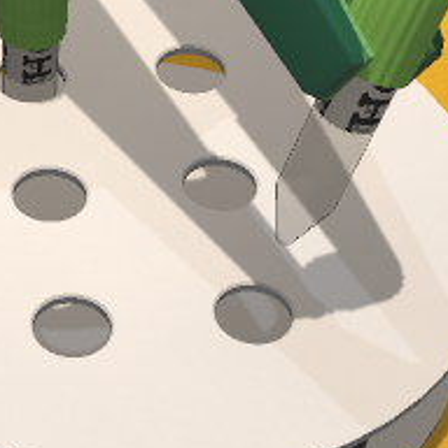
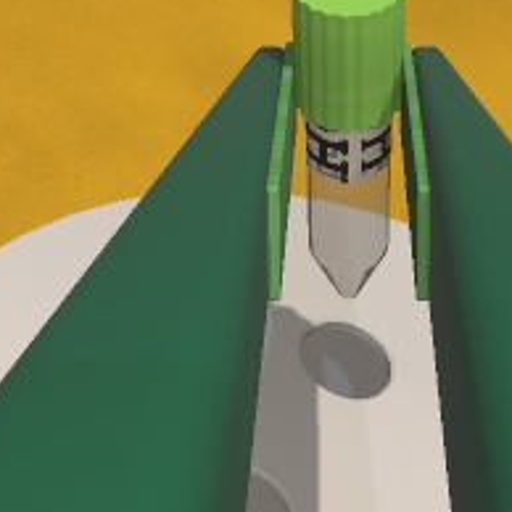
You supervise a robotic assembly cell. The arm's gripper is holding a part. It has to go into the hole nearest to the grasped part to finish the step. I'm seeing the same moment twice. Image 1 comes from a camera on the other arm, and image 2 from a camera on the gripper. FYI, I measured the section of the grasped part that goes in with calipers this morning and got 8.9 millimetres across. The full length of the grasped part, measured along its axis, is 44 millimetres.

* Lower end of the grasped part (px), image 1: (283, 240)
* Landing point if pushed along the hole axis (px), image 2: (316, 357)
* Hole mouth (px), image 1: (254, 312)
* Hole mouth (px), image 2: (347, 357)
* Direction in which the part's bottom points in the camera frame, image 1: [-0.30, 0.70, 0.65]
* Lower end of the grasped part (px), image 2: (348, 291)
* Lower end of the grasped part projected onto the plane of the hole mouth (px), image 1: (270, 297)
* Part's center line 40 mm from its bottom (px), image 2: (348, 14)
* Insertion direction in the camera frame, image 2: [-0.32, 0.76, 0.56]
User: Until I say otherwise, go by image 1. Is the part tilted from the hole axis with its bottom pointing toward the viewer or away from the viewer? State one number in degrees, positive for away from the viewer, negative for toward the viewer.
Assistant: -14
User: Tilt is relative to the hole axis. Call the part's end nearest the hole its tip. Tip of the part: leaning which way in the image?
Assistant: Left
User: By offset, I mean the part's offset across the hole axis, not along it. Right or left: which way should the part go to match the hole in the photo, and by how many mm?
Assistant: Left, 1.9 mm
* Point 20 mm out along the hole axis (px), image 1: (274, 216)
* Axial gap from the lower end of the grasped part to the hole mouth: 12.1 mm
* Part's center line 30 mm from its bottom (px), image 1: (373, 59)
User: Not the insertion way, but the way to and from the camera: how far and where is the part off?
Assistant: 3.6 mm too far from the camera
